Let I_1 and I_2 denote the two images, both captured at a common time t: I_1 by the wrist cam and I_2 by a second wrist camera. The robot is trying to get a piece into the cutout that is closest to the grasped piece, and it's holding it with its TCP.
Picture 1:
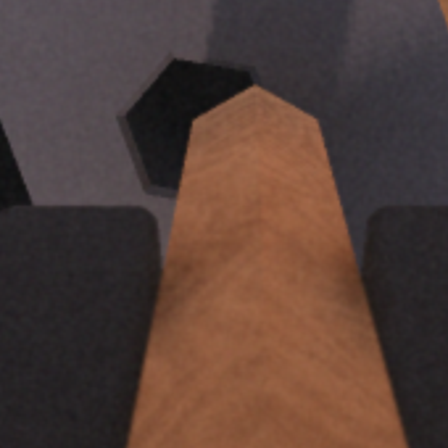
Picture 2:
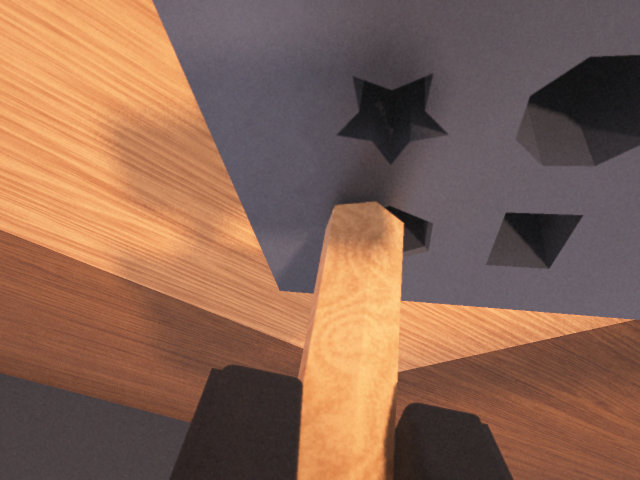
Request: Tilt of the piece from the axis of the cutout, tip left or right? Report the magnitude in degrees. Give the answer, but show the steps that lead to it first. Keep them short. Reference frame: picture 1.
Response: Tip at (255, 152)
50 mm back along its center line: (263, 397)
If it were straight, that would be at (263, 397)
The difference has a component of 0.0 px right
At about 17.13 px/mm, that's 0.0 / 17.13 = 0.0 mm
Its tail end leans asin(0.0 / 50) = 0° that way
Answer: 0°
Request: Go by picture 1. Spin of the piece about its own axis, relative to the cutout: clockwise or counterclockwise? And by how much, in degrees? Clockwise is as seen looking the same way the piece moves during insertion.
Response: Clockwise, 20°
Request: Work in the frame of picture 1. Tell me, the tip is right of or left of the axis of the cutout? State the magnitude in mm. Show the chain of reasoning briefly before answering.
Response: Tip at (255, 152), cutout at (199, 130)
Gap along the axis ≈ 0.1 mm
Pushed straight in, it lands at (255, 151)
Its miss has a component of 56.9 px right
Scale that way ≈ 9.35 px/mm
Offset = 56.9 / 9.35 = 6.1 mm
Answer: Right, 6.1 mm
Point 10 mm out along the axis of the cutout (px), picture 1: (195, 157)
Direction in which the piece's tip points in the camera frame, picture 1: [-0.02, -0.10, 0.99]
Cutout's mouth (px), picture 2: (389, 236)
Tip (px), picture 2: (363, 222)
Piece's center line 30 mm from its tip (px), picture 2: (345, 382)
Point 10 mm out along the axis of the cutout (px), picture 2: (386, 279)
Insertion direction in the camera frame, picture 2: [0.16, -0.80, 0.58]
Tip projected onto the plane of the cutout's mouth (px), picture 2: (364, 221)
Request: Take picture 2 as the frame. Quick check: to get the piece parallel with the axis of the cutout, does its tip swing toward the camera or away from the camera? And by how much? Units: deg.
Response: 0°
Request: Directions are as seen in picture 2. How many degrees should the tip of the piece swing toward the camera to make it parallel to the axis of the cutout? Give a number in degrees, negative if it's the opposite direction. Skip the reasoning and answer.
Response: 0
